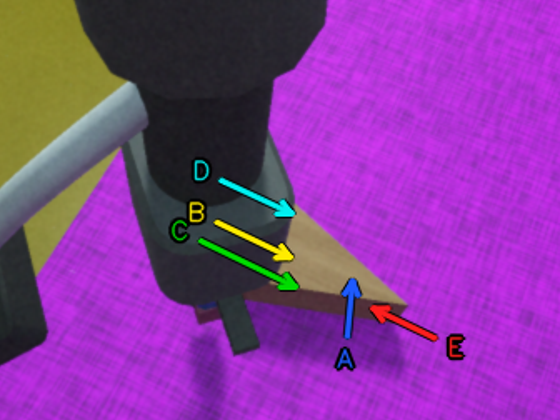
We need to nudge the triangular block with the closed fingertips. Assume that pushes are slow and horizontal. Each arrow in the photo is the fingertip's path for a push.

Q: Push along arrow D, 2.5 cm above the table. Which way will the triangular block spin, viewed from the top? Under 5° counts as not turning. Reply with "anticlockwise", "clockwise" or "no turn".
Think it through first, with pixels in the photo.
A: The push goes from [221, 180] to [291, 213].
In the photo, it goes mostly right.
The center of mass is at [304, 268]. Projected to the push's height, it's at [306, 261].
The push's line passes above the center of mass.
Pushing right, above the center of mass, turns it clockwise.
Answer: clockwise
